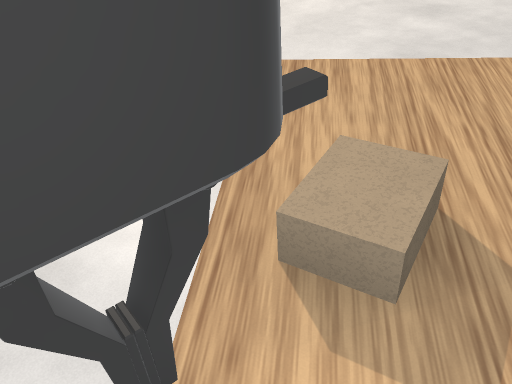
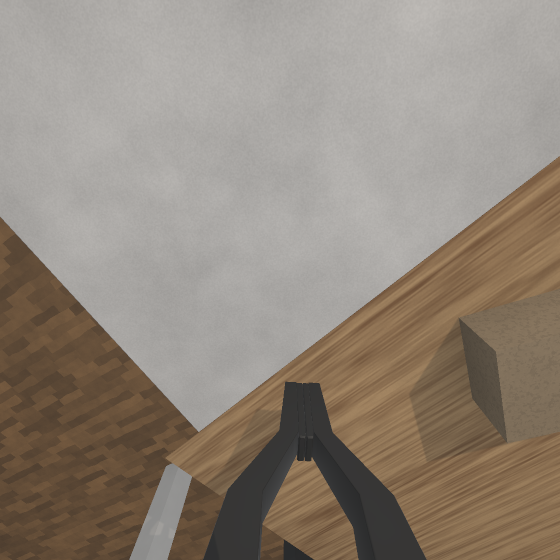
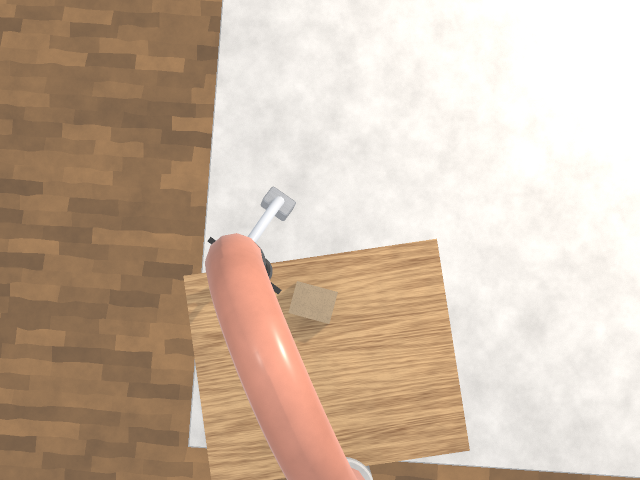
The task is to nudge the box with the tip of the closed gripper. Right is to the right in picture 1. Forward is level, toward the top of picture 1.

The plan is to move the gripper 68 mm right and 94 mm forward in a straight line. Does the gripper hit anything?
Yes
